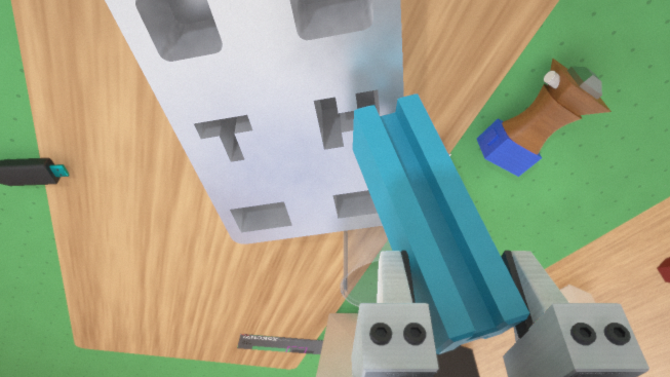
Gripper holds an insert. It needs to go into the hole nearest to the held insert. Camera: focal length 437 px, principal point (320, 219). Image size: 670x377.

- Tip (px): (382, 120)
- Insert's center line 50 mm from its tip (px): (434, 237)
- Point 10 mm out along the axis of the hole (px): (351, 137)
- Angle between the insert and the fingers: 19°
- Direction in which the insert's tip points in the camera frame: [-0.28, -0.86, 0.43]
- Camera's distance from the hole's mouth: 17.9 cm
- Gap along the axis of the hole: 8.3 mm
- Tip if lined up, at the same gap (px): (351, 134)
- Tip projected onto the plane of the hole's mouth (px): (379, 107)

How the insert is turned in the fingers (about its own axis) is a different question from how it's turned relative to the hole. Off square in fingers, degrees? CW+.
-2°

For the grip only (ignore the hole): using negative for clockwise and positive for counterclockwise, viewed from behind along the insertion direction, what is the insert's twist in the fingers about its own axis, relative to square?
2°

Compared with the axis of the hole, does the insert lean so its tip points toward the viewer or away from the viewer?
Toward

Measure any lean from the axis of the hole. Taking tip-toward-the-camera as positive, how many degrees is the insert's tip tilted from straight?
17 degrees

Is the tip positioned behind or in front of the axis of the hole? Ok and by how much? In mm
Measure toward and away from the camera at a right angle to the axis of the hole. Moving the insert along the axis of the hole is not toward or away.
In front, 3.6 mm

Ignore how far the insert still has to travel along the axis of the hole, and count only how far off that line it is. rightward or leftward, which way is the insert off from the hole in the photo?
rightward

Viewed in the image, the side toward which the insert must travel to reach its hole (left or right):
Left

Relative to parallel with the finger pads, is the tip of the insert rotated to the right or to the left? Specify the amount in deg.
Left, 16°

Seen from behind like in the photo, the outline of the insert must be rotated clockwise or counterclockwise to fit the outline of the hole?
counterclockwise

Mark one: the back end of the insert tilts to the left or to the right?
right

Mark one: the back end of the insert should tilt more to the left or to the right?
left
